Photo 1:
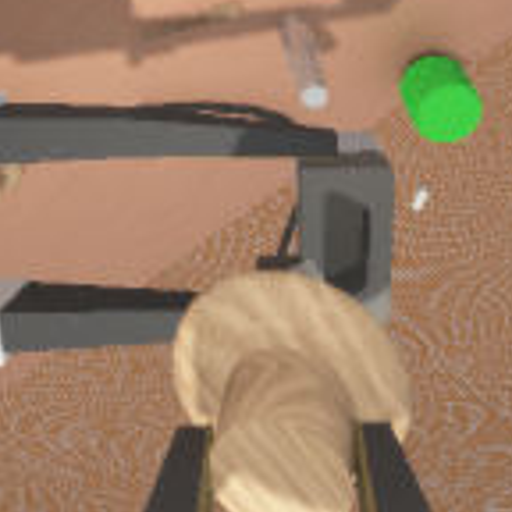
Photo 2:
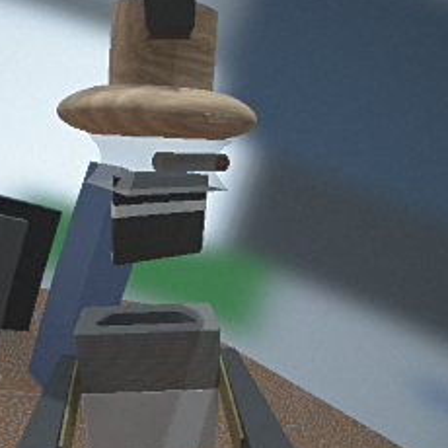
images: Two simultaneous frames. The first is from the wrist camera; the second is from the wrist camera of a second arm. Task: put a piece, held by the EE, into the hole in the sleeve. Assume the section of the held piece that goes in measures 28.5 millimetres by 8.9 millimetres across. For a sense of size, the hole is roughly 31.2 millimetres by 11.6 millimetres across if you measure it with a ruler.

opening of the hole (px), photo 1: (346, 250)
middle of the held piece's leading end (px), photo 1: (304, 294)
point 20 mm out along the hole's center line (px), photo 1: (353, 280)
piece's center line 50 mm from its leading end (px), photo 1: (288, 426)
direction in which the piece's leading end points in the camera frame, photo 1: [0.05, -0.55, 0.83]
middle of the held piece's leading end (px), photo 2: (152, 254)
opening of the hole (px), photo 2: (146, 316)
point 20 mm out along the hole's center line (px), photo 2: (144, 254)
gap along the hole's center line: 23 mm
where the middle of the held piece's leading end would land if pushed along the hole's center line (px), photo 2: (154, 330)
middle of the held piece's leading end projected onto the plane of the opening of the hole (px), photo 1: (301, 259)
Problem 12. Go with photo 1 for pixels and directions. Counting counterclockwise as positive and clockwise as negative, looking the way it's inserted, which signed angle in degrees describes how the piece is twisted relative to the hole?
31°
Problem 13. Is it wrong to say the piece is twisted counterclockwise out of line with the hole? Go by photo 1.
No
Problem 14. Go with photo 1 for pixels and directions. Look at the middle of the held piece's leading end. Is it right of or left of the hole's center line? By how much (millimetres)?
left, 12 mm
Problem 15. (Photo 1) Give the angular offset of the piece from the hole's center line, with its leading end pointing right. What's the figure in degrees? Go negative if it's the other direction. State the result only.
6
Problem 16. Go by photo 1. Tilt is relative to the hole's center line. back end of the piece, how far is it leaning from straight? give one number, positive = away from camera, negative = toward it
+3°
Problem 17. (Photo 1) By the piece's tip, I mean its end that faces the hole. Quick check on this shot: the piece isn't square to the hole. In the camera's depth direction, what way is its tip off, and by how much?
Toward the camera, 3°
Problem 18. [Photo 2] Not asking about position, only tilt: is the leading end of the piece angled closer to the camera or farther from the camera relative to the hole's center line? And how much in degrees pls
farther, 5°
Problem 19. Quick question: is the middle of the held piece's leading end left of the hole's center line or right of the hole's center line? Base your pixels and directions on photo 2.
right
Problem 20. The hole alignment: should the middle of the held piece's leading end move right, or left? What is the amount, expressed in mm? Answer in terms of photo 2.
left, 2 mm
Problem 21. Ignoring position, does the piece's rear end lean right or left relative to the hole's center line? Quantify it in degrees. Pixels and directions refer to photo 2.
right, 4°
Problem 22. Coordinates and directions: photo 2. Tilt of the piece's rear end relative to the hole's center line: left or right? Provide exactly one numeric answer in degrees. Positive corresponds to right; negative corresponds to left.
4
